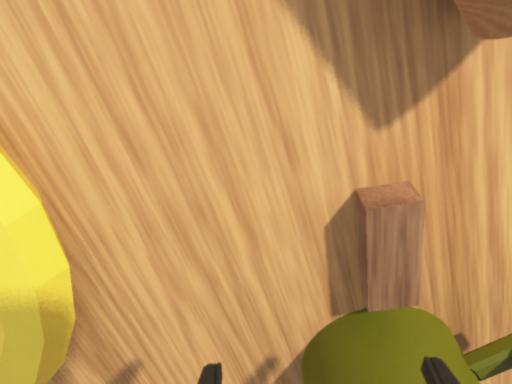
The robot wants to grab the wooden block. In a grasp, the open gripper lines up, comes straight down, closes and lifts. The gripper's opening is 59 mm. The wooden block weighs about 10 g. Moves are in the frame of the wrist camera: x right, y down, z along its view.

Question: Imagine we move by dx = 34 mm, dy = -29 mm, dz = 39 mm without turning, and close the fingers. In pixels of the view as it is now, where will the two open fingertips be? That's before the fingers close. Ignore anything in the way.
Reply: (318, 250) and (468, 246)

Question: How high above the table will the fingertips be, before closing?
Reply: 11 mm

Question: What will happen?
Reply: It's held firmly, and lifts cleanly.
